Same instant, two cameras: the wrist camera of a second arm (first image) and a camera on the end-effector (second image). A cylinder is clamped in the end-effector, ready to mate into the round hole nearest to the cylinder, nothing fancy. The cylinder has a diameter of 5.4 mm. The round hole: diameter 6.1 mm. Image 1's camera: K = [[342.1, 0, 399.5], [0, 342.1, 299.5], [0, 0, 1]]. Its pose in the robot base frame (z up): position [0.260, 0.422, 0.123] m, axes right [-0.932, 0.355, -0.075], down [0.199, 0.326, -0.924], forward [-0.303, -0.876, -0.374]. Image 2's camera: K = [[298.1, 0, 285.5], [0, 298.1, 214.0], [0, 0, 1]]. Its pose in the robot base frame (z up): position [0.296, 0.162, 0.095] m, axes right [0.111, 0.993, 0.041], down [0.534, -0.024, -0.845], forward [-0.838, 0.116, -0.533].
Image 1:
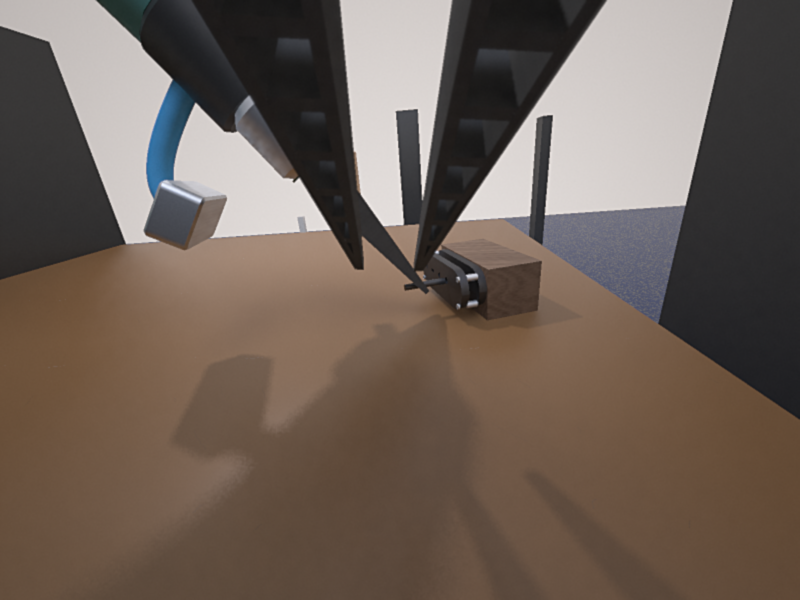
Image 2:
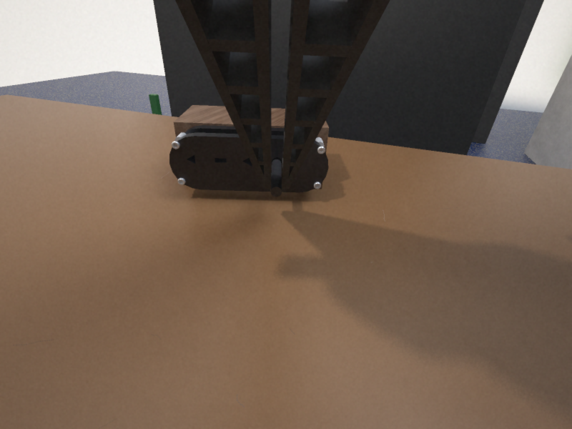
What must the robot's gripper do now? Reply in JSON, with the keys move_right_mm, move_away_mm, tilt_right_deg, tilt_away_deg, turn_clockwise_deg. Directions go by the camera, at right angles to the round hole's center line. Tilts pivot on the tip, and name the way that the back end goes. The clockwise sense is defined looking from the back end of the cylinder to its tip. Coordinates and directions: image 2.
{"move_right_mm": 0.2, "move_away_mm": -0.1, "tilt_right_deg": 0, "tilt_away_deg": 0, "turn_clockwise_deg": 0}
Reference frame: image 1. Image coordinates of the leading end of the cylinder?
[444, 280]
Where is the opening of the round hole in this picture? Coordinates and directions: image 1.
[446, 280]
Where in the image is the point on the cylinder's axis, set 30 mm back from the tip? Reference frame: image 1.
[410, 286]
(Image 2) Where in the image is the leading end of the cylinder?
[276, 163]
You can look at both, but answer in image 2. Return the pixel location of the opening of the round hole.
[276, 162]
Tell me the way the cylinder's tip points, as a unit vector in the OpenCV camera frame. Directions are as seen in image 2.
[-0.02, -0.53, 0.85]
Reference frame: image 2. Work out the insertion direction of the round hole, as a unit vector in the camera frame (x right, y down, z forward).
[-0.02, -0.53, 0.85]
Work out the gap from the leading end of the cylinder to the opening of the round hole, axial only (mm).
1.8 mm
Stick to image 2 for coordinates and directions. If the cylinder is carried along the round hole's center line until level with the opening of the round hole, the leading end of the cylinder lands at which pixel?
[276, 162]
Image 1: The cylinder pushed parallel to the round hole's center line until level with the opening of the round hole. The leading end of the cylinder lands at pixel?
[446, 280]
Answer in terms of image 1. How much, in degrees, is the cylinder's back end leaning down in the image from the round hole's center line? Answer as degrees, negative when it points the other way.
0
